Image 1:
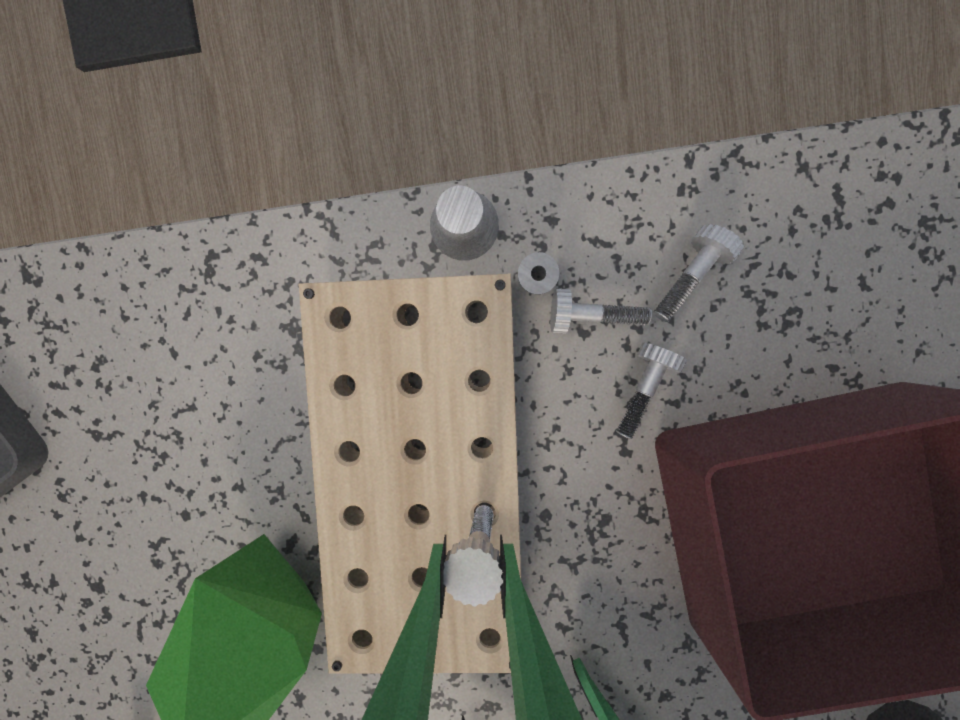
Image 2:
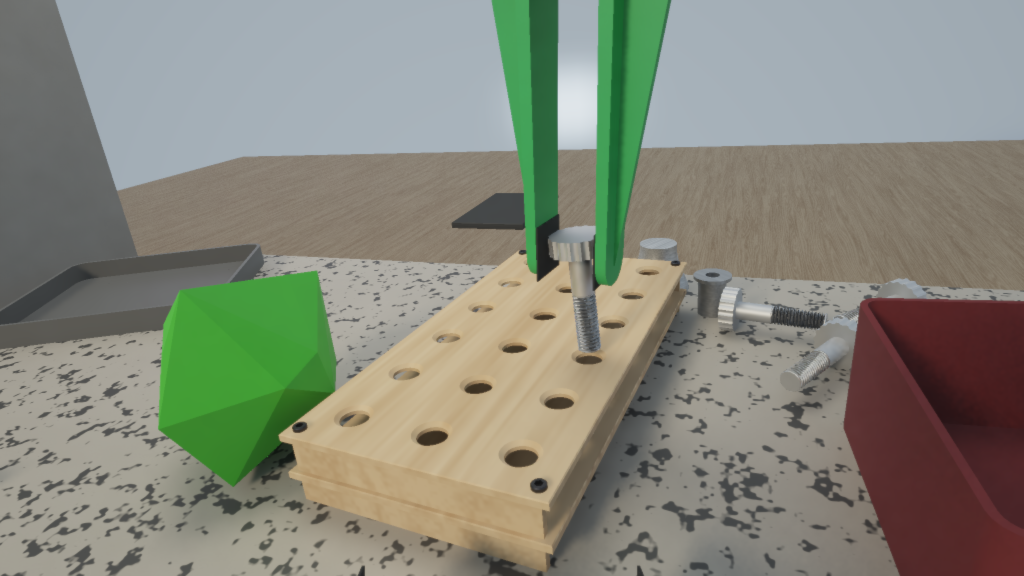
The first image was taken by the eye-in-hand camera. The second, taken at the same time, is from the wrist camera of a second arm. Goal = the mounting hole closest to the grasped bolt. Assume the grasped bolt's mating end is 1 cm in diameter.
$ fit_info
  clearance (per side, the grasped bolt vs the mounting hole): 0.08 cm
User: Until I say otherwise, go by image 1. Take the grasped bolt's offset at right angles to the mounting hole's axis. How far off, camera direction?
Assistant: 2 mm too close to the camera.
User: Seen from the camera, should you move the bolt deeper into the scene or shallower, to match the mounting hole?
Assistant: Deeper
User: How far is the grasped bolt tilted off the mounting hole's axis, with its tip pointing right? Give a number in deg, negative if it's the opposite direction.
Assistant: 4
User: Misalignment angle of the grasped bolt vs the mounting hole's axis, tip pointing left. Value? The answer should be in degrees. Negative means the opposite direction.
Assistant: -4
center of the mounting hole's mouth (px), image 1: (484, 514)
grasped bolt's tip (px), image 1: (484, 513)
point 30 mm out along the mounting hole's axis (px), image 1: (482, 546)
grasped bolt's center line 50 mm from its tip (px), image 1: (472, 575)
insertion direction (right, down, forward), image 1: [0.04, -0.08, 1.00]
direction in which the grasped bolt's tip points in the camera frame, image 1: [0.10, -0.09, 0.99]
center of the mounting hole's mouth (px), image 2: (588, 355)
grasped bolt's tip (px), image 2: (589, 348)
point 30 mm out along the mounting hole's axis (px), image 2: (586, 291)
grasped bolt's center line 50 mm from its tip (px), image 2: (577, 236)
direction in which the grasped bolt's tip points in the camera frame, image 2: [0.14, 0.93, 0.35]
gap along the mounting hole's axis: 3 mm
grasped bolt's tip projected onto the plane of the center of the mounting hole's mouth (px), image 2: (589, 354)
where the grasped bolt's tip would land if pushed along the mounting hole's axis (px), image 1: (484, 511)
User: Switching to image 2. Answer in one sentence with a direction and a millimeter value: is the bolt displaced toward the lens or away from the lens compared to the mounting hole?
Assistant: It is displaced 2 mm away from the lens.
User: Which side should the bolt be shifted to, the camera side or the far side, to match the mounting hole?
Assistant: The camera side, 2 mm.
